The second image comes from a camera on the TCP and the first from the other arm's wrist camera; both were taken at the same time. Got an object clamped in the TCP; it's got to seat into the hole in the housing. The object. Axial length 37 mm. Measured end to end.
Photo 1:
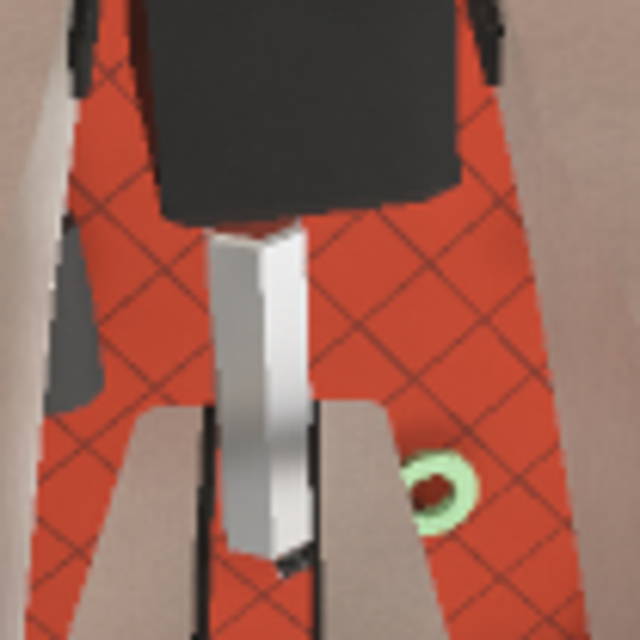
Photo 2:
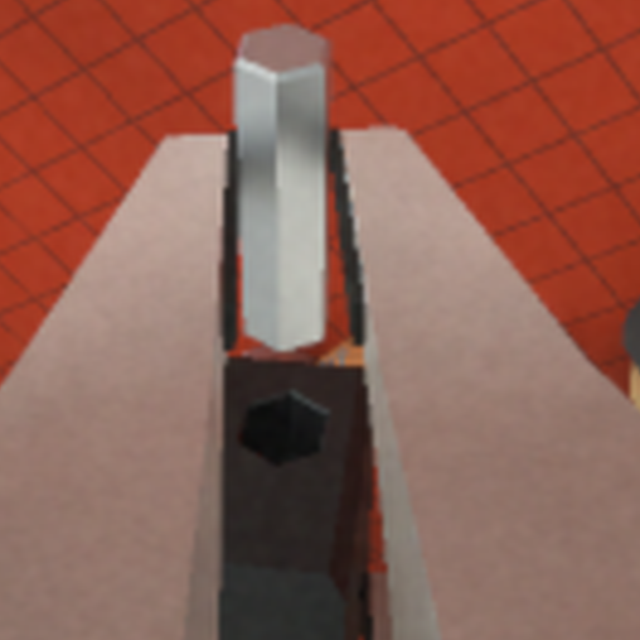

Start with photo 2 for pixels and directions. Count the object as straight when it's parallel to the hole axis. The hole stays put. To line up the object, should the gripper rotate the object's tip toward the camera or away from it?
Rotate the tip 2.7° away from the camera.
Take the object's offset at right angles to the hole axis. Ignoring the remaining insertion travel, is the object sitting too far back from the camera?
Yes.
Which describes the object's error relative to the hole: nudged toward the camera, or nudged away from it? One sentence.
It's nudged away from the camera.
